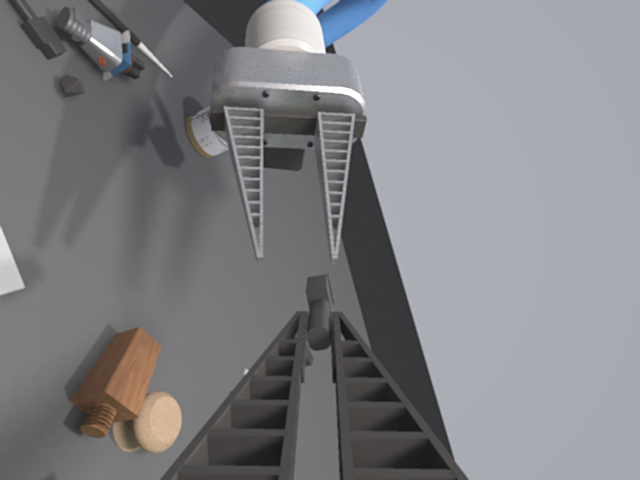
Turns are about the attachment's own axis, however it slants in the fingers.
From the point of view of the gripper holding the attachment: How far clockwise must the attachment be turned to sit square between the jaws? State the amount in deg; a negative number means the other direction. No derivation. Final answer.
11
